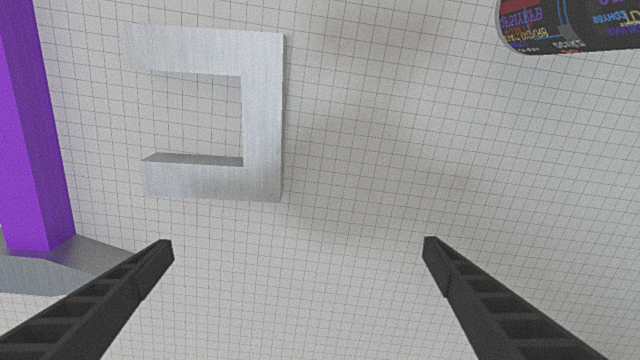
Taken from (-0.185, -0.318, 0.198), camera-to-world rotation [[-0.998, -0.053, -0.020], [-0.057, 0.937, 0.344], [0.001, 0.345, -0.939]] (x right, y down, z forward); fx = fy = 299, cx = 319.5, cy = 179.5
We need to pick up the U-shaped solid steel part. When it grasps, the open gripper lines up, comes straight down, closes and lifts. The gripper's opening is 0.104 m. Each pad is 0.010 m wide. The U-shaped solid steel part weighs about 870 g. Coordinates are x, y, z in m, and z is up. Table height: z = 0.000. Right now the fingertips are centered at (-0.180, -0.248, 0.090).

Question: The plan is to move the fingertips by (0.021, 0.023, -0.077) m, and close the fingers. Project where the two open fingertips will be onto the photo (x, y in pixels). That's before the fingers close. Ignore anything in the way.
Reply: (198, 213) and (349, 211)

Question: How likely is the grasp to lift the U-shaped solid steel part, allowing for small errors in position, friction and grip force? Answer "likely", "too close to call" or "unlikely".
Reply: unlikely

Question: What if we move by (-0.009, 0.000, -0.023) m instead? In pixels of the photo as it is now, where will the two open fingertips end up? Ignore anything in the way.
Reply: (213, 223) and (425, 221)

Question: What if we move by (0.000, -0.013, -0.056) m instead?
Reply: (215, 175) and (395, 173)

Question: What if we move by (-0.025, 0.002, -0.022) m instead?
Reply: (245, 231) and (457, 228)

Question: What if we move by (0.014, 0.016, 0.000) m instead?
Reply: (145, 279) and (384, 277)
